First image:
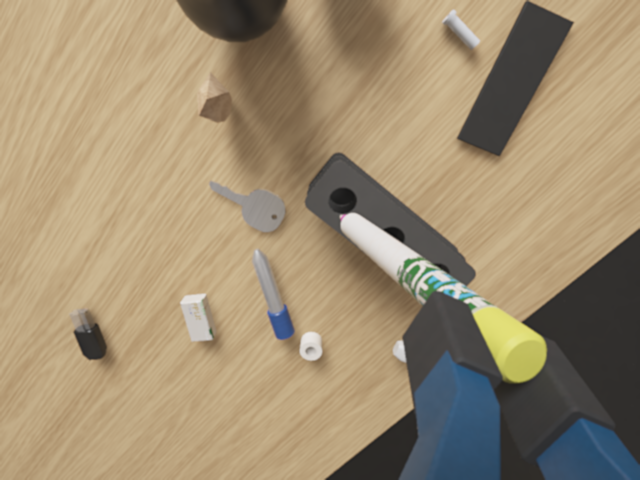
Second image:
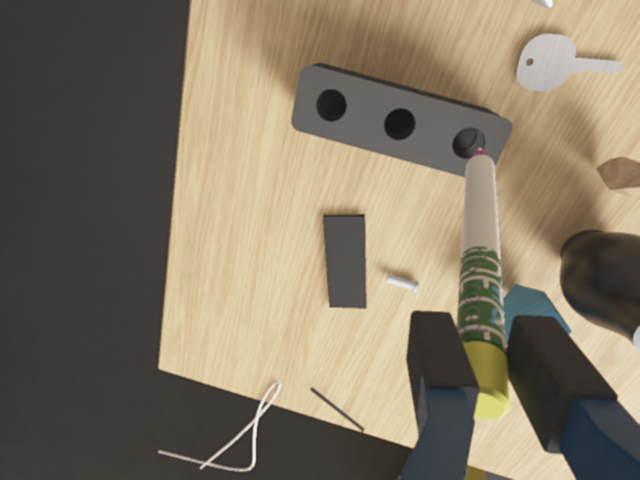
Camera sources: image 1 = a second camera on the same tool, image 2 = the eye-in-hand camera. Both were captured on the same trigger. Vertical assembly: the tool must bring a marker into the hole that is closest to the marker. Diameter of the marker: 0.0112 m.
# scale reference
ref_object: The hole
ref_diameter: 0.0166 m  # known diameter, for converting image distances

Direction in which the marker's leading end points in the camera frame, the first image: [-0.21, -0.27, 0.94]
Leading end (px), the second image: (479, 148)
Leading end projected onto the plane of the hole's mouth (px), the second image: (469, 138)
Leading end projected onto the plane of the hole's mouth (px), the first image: (340, 204)
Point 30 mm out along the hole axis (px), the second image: (482, 158)
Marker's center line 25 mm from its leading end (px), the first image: (355, 227)
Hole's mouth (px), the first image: (342, 201)
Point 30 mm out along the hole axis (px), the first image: (344, 217)
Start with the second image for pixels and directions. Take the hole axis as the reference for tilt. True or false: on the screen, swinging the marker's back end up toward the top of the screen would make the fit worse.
False
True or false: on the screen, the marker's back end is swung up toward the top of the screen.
False
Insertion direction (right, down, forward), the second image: [0.14, -0.45, 0.88]
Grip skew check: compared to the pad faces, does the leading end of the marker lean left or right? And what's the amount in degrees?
13° right
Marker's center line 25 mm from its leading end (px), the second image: (479, 172)
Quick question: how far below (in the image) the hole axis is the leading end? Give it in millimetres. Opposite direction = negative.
-2
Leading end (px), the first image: (341, 216)
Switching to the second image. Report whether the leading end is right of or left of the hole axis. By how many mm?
0 mm
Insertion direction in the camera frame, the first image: [0.03, -0.36, 0.93]
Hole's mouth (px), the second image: (468, 143)
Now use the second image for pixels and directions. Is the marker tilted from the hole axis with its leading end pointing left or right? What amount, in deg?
11° right
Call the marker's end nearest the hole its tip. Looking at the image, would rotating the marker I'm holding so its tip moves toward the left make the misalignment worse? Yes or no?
No
